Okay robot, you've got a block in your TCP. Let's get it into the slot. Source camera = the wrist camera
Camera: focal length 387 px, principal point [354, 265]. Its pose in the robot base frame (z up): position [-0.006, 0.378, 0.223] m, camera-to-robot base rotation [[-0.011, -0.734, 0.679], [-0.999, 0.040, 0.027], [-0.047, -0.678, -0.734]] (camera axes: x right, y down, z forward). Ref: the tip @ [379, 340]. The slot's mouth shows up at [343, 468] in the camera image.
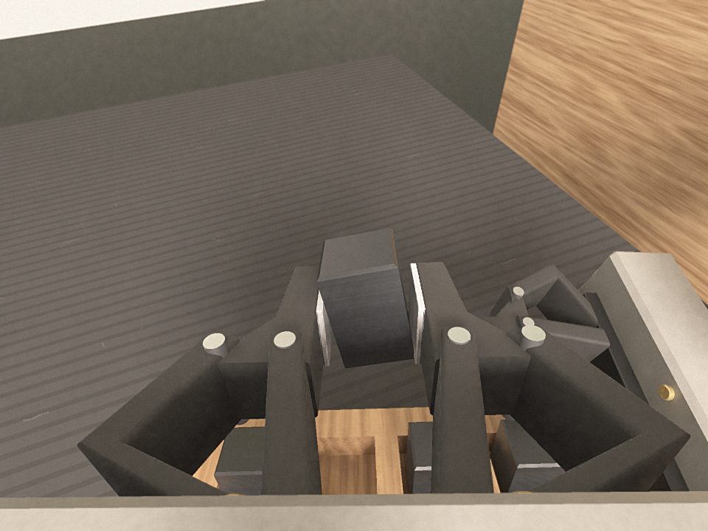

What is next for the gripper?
Swing the block's tail end 9° to the right and 3° toward the viewer, pivoting on its tip. Move the block 15.6 mm to the left. Then push it straight in.
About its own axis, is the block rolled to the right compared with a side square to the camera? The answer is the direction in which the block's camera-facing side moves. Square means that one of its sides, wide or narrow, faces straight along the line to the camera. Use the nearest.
No
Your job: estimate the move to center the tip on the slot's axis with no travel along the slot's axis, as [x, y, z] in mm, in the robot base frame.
[1.6, 15.7, -0.3]
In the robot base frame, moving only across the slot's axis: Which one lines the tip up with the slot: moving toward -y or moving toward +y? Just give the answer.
+y
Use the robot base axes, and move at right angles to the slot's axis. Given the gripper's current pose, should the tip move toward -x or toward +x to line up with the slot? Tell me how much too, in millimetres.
+x, 1.6 mm
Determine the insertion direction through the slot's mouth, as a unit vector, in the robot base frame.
[-0.21, 0.00, -0.98]
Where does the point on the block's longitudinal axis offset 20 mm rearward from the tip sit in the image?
[365, 287]
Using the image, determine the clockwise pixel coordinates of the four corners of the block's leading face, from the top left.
[350, 325], [406, 316], [412, 359], [348, 367]
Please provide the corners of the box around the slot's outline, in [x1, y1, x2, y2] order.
[307, 436, 377, 504]
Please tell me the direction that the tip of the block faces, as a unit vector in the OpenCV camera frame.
[0.21, 0.82, 0.52]
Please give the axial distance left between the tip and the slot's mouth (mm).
76.0 mm
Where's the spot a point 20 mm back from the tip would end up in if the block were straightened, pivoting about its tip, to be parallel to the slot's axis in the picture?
[378, 288]
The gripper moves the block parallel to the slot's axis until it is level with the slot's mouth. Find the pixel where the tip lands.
[381, 470]
